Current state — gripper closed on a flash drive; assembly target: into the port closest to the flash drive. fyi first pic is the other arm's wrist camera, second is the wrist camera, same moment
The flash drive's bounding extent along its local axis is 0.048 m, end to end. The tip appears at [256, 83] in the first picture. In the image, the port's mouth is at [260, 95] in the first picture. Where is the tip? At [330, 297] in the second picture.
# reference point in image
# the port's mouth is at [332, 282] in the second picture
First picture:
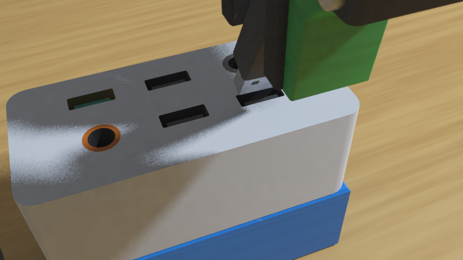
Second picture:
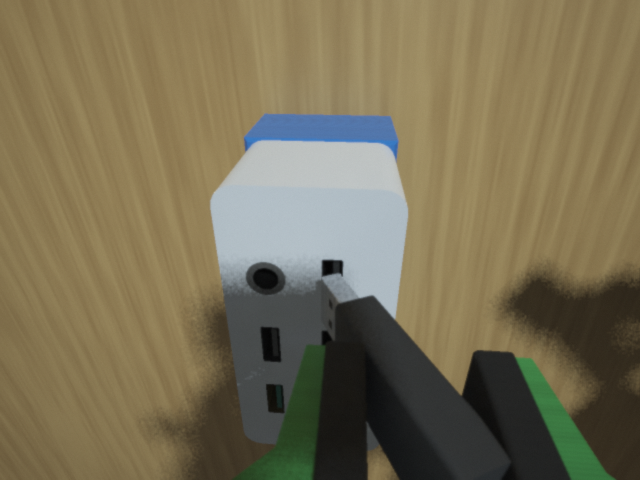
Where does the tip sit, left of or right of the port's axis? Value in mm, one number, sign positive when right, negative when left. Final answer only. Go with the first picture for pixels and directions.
-0.9
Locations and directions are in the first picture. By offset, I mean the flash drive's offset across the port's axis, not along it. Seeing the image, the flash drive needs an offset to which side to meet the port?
The right
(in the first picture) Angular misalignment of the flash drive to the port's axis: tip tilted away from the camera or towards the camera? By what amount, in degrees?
Away, 23°
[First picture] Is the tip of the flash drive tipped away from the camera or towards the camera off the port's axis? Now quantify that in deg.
Away, 23°
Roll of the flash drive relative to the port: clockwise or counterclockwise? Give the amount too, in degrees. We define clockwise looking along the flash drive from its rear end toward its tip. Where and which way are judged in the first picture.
0°
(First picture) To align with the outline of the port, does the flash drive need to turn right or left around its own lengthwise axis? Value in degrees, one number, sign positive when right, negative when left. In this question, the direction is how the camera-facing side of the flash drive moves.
0
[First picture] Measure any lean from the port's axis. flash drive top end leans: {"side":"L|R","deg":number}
{"side":"R","deg":13}
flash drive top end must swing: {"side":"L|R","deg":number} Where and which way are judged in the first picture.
{"side":"L","deg":13}
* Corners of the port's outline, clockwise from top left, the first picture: [235, 95], [277, 84], [285, 95], [241, 107]
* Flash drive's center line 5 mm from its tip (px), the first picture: [261, 74]
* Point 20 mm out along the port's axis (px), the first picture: [261, 31]
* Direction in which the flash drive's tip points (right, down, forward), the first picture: [-0.18, 0.37, 0.91]
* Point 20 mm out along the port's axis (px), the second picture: [326, 345]
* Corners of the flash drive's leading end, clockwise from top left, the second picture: [320, 276], [339, 272], [338, 316], [320, 320]
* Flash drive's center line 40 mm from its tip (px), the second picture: [439, 454]
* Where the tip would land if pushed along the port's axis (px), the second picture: [331, 285]
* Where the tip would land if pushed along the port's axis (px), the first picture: [256, 95]
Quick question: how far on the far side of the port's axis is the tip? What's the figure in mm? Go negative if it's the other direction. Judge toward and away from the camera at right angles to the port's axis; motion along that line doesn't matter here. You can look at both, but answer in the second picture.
1.0
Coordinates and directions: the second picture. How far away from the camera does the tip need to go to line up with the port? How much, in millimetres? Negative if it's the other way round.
-1.0
